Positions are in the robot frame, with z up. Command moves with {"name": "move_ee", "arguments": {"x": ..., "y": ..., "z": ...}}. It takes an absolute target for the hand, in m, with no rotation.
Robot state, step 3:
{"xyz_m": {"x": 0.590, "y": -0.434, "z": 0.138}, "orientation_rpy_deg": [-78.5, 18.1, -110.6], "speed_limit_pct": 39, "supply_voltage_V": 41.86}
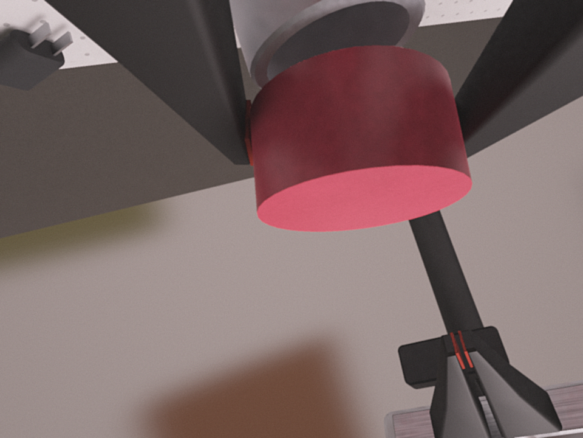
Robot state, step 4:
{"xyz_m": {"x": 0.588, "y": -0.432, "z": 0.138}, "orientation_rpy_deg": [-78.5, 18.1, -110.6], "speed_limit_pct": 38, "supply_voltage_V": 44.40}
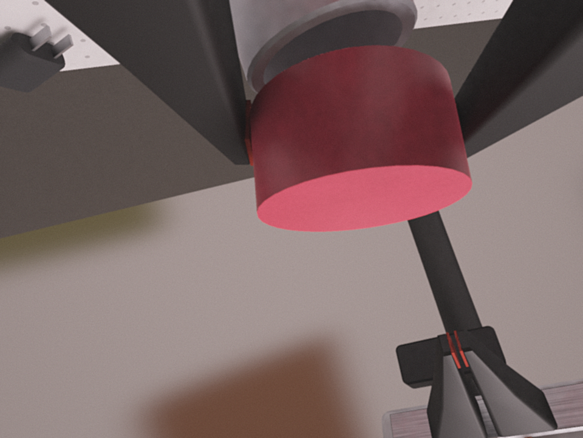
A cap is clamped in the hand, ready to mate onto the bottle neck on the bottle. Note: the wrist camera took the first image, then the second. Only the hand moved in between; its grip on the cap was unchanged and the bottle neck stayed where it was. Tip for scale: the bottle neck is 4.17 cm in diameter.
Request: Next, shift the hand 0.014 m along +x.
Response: {"name": "move_ee", "arguments": {"x": 0.602, "y": -0.432, "z": 0.138}}
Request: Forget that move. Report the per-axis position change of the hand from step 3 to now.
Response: {"x": -0.002, "y": 0.002, "z": 0.000}
